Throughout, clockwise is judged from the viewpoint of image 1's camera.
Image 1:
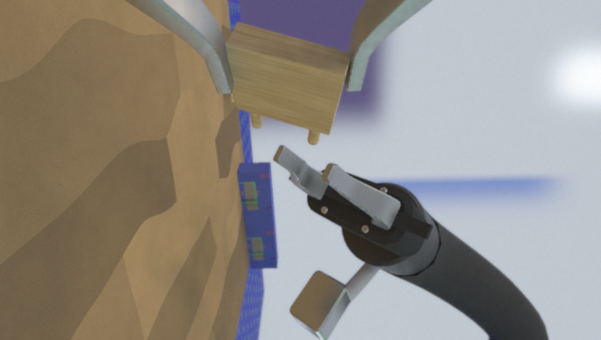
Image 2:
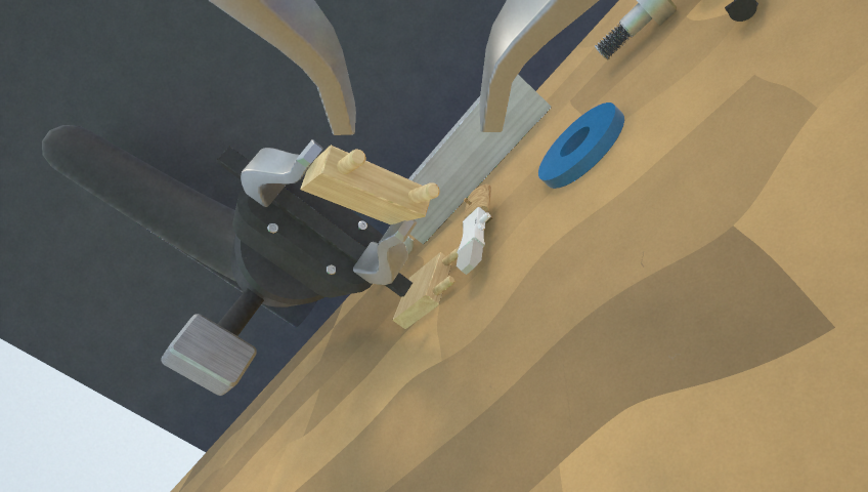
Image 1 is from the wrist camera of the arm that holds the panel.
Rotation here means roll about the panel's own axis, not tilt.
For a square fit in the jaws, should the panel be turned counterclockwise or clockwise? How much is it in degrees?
counterclockwise, 18 degrees
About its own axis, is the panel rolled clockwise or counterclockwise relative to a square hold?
clockwise
